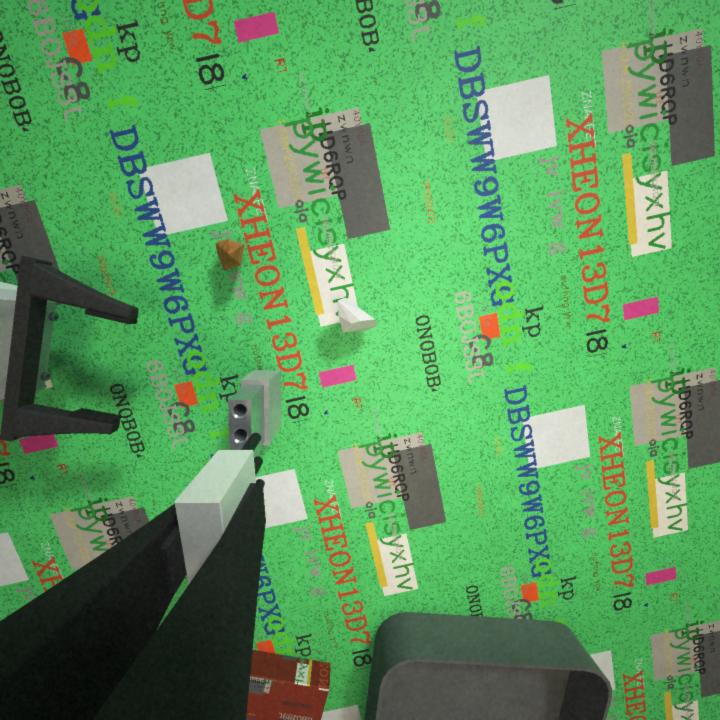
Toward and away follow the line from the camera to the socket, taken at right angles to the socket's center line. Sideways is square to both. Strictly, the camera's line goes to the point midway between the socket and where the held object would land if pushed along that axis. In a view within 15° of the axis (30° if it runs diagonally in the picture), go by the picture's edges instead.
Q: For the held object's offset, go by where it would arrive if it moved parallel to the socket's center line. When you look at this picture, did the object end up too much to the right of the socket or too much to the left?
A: right
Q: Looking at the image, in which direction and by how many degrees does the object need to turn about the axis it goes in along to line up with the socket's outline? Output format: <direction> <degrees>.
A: clockwise 2
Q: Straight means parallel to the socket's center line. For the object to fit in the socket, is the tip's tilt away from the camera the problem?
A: No
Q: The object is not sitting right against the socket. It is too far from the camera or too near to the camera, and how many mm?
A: Too far from the camera, by 6.2 mm.
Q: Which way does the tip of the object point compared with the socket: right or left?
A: Right
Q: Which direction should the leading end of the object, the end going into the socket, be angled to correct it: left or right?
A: left
